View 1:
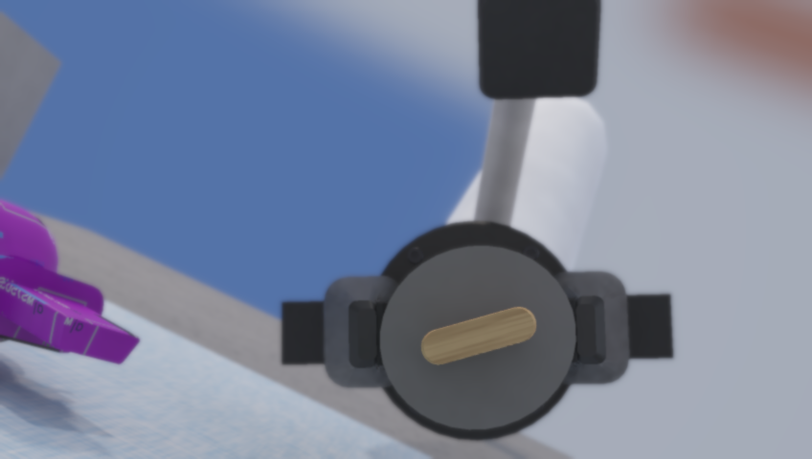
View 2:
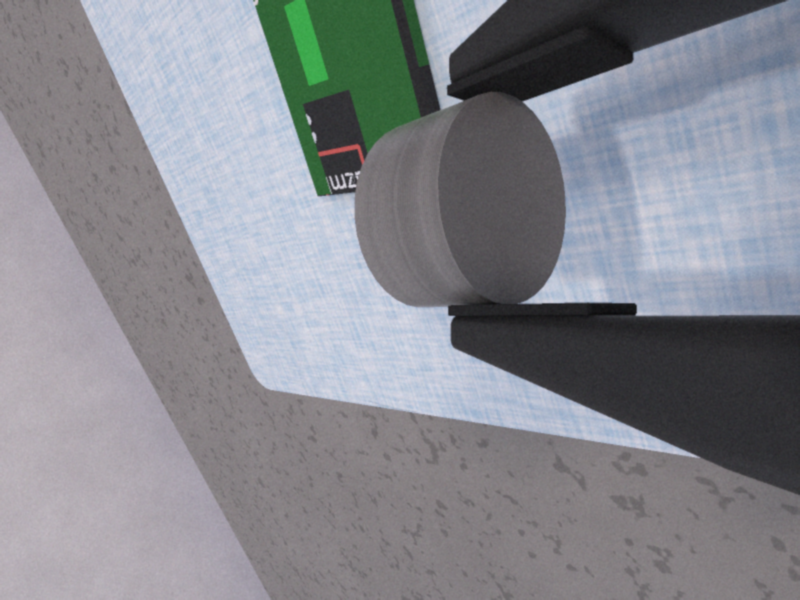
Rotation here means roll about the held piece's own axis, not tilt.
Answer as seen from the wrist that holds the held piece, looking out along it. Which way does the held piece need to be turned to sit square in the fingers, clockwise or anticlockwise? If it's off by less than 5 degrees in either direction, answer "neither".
anticlockwise

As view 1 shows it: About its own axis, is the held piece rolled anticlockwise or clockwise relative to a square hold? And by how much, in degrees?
14.6 degrees anticlockwise
